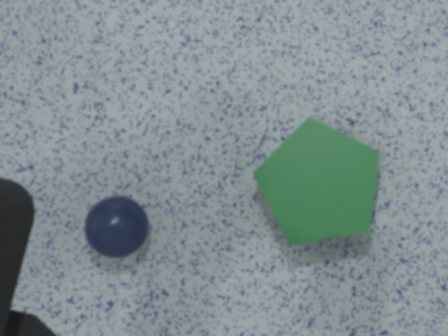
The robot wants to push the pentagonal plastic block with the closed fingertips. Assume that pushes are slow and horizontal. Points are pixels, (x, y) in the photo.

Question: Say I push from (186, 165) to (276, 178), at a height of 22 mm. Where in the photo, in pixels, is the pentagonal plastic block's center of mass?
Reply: (320, 185)

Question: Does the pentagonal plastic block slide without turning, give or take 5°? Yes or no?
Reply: Yes
